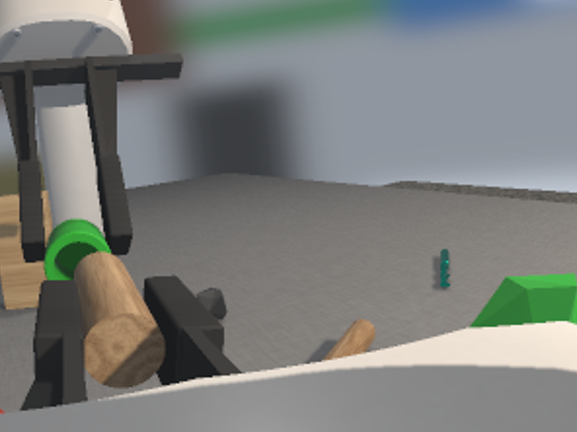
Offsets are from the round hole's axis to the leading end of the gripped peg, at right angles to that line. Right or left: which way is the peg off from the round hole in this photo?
It's off to the right.
